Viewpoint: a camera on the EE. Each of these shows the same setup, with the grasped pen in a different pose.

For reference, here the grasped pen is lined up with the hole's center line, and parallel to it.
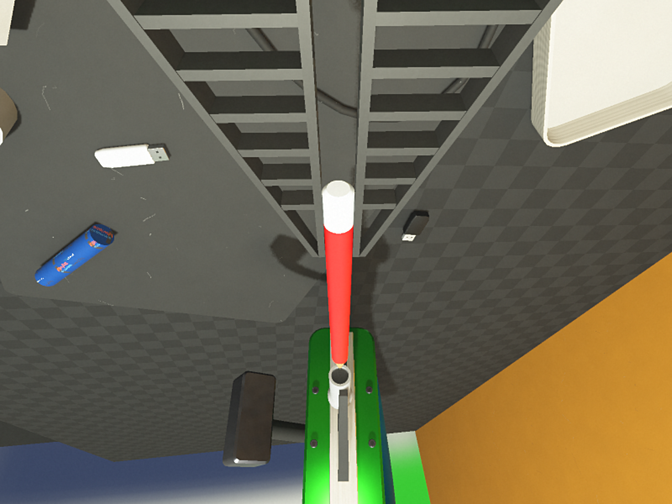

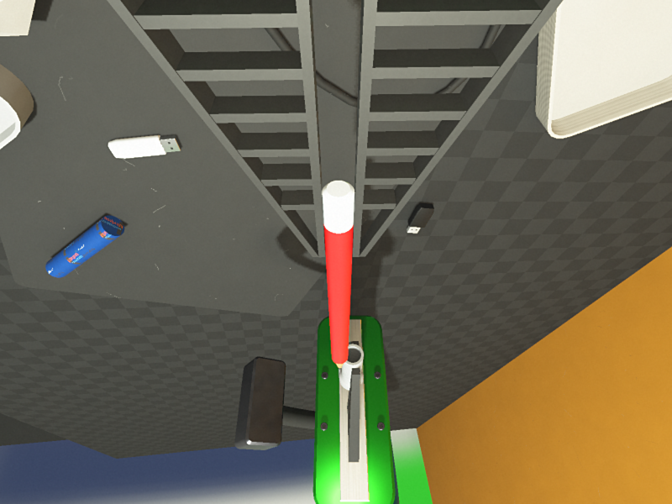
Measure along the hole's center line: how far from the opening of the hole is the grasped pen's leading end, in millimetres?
9.2 mm

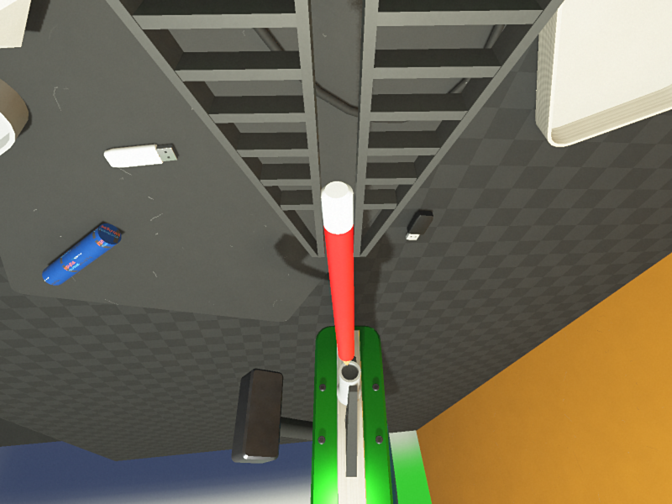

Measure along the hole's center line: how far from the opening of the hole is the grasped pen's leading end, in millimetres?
11.8 mm

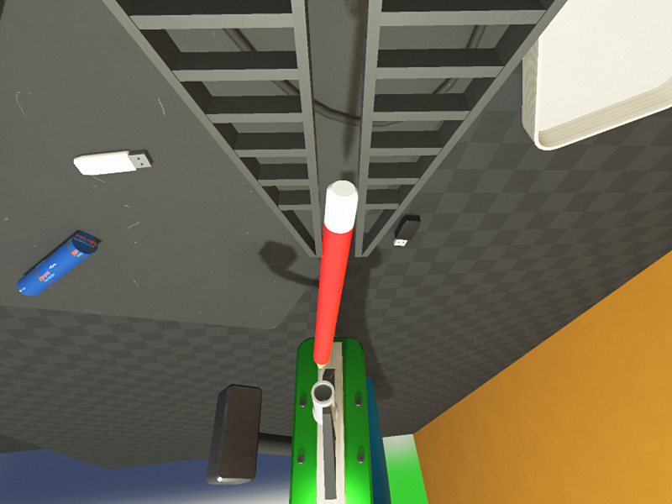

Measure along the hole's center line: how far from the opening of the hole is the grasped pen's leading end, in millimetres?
6.8 mm

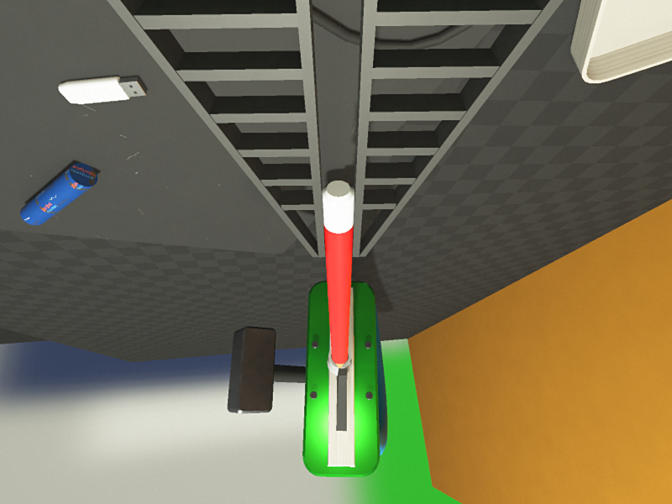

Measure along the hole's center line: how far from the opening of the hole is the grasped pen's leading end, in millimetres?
Hard to tell from nearly end-on: about 0 to 6 mm. A side view would settle it.

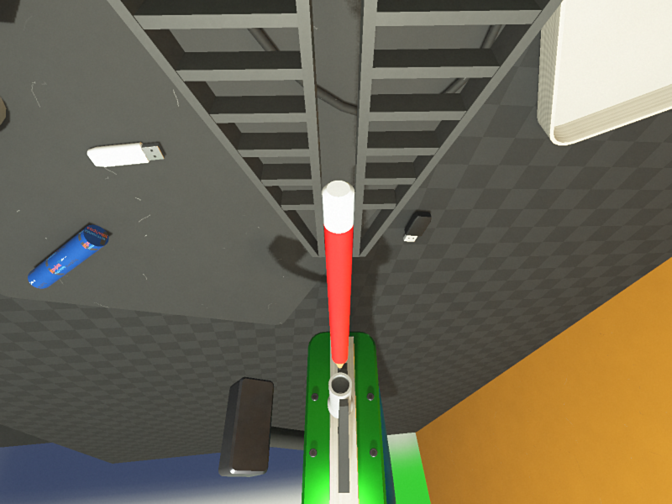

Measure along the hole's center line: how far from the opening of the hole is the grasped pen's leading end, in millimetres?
3.4 mm

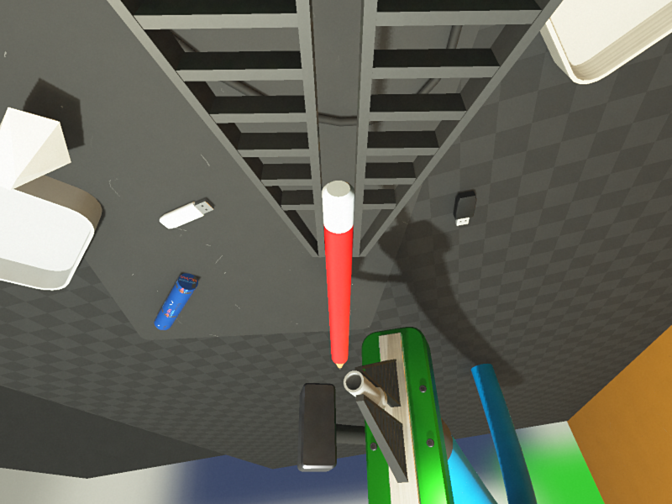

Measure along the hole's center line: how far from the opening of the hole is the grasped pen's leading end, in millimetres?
20.4 mm

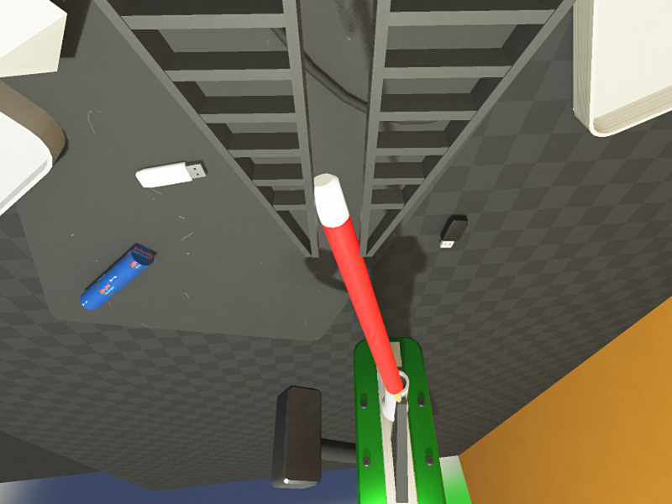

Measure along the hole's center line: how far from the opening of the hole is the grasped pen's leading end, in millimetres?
2.8 mm
